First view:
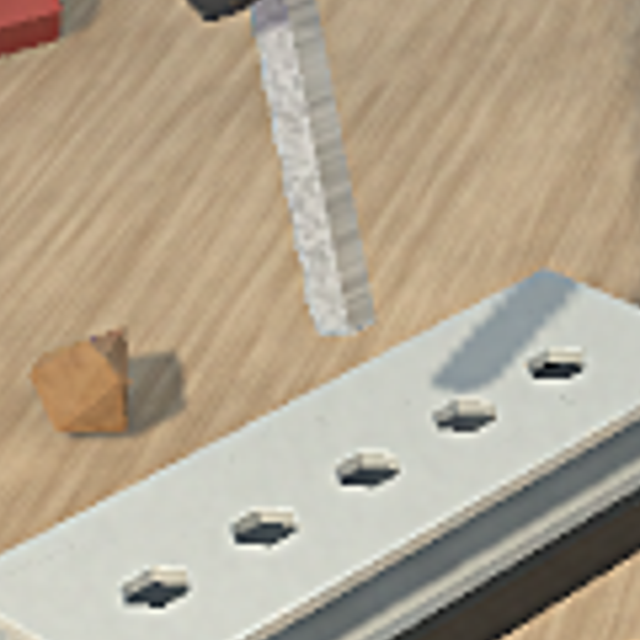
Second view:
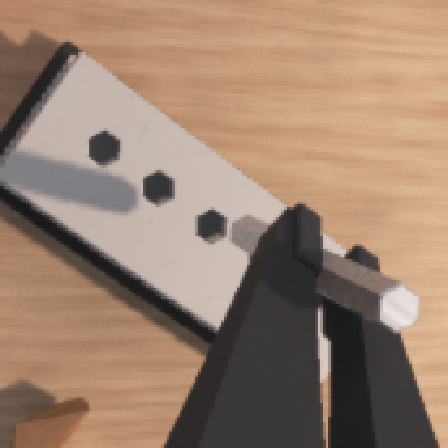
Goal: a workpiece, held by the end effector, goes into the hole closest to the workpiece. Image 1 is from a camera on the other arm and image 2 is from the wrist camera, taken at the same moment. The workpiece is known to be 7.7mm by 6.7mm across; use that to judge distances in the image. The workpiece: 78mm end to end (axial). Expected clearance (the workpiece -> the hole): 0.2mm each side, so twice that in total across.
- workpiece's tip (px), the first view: (344, 324)
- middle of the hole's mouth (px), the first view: (367, 468)
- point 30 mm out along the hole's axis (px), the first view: (338, 236)
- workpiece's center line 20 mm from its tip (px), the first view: (311, 155)
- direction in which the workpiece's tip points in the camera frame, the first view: [0.11, 0.88, 0.45]
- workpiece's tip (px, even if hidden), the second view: (245, 232)
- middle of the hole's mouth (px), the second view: (211, 226)
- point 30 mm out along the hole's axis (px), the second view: (261, 233)
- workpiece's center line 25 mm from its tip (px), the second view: (282, 251)
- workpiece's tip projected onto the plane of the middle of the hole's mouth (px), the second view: (213, 227)
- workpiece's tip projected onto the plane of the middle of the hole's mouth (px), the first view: (363, 470)
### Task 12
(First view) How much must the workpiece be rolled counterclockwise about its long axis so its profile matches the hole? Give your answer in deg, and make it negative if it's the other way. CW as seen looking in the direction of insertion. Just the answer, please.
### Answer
0
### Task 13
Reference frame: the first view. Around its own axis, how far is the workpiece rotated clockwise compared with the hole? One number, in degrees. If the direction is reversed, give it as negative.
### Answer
0
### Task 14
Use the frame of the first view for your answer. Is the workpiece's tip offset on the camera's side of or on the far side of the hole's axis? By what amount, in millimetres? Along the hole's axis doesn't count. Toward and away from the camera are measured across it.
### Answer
0 mm
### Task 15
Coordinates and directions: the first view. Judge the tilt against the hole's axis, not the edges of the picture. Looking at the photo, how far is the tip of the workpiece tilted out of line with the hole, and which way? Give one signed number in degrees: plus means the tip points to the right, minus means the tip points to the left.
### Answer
3°
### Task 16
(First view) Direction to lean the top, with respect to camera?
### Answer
Toward the camera.
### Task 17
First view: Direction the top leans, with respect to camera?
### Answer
Away from the camera.
